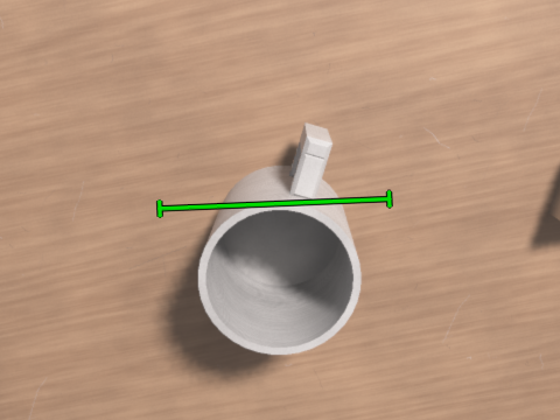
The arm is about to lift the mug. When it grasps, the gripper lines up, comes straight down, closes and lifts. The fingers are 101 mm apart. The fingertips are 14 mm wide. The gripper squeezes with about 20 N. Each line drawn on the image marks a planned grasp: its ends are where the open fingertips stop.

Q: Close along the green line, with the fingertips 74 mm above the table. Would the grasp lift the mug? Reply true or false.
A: false
